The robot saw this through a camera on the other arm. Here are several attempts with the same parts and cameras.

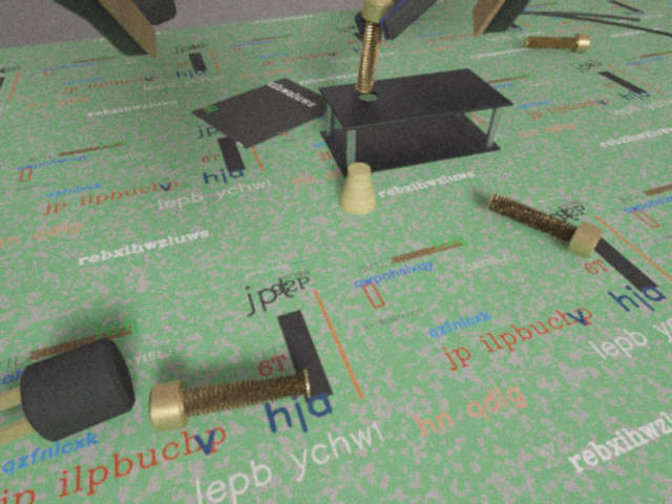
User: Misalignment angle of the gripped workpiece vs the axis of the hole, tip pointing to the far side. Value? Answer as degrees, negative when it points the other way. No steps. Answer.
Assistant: 7.1
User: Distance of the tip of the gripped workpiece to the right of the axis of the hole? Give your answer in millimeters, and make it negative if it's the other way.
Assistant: -3.0
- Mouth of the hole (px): (368, 95)

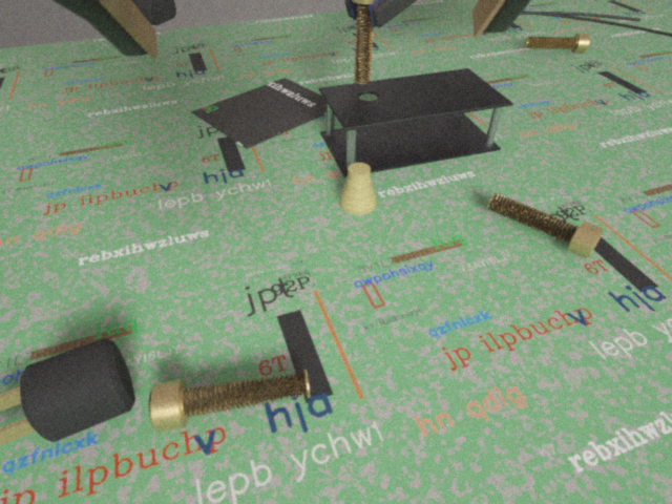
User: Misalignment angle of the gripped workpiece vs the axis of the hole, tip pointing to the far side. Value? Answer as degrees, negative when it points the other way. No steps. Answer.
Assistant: -2.5
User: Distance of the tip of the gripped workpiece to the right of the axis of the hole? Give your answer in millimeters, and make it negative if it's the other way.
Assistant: -4.2
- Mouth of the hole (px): (368, 95)

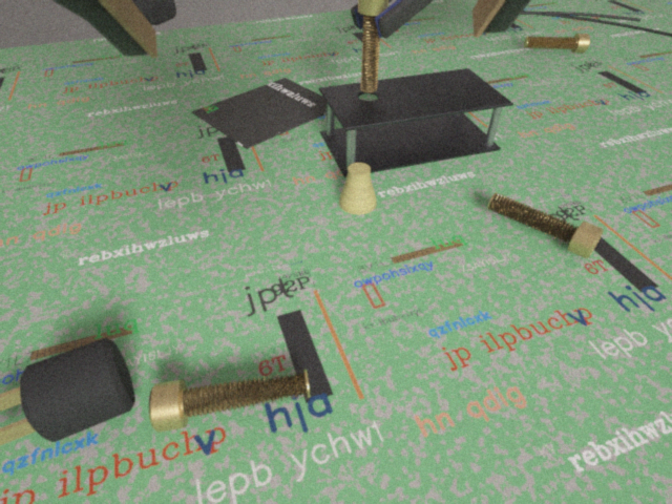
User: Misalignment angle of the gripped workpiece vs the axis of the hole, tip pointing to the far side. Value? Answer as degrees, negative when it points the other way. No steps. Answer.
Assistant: 0.0
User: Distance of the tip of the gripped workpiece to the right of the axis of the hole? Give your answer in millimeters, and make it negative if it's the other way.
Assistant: 0.0
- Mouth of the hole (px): (368, 95)

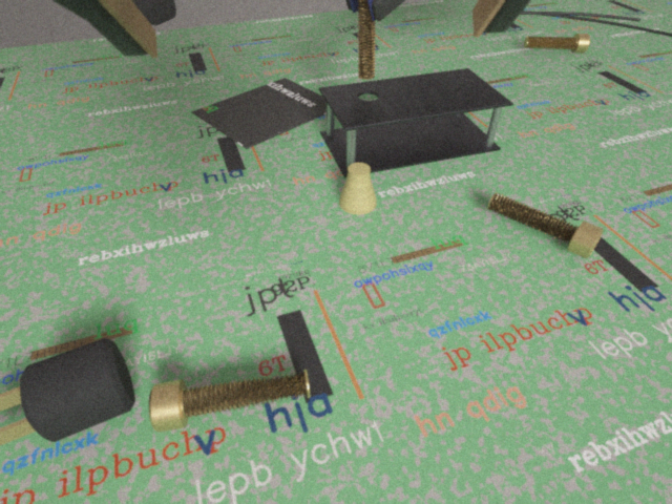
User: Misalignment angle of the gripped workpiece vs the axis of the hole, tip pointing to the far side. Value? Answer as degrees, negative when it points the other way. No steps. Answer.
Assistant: -6.0
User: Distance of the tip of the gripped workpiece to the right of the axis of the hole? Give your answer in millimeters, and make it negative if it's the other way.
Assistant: -1.7
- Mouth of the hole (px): (368, 95)

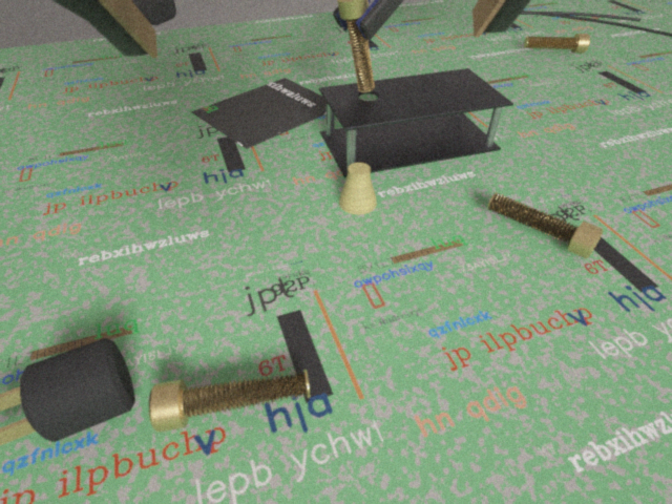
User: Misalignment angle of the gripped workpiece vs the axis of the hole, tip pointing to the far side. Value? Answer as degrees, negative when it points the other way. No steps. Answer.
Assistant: 2.8
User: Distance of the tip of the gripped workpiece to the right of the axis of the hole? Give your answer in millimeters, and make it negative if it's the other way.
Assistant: -1.3
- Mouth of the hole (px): (368, 95)
